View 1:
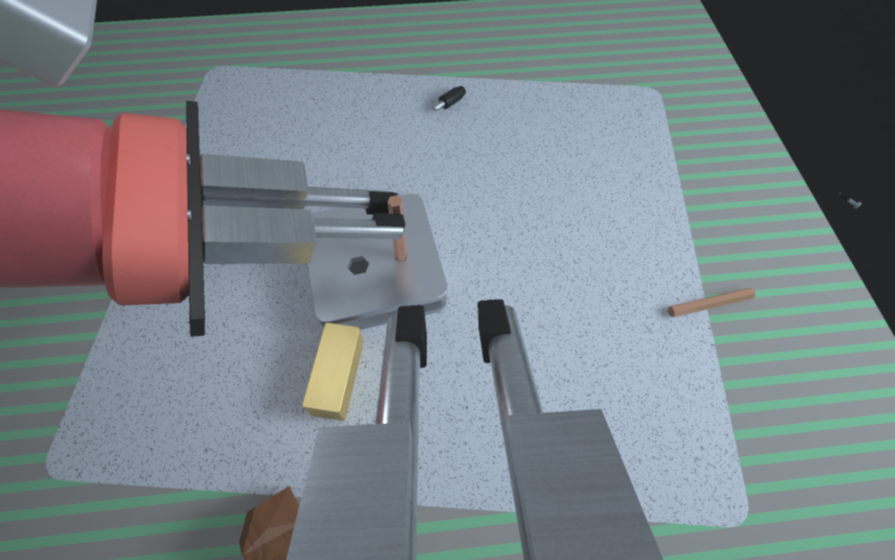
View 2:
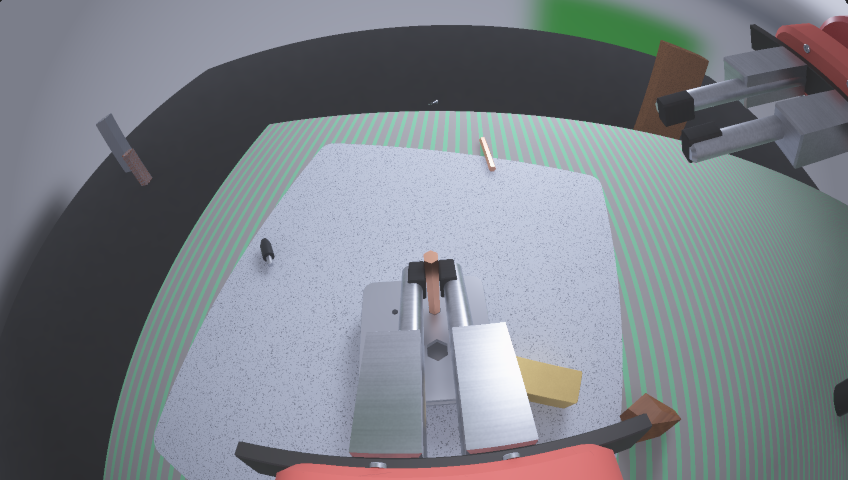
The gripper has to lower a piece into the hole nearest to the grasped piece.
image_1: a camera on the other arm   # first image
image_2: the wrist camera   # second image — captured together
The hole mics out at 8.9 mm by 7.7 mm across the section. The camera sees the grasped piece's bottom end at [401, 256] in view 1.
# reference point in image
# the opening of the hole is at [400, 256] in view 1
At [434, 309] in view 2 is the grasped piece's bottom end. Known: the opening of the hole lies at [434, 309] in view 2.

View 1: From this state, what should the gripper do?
It's lined up and straight, so guide it straight in.
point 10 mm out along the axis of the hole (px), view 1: [400, 248]
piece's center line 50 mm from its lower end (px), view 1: [396, 211]
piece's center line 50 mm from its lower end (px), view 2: [431, 268]
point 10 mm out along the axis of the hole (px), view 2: [434, 302]
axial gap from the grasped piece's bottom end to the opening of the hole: 0.2 mm
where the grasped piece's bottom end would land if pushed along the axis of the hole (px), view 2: [434, 309]
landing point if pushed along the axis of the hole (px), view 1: [401, 256]
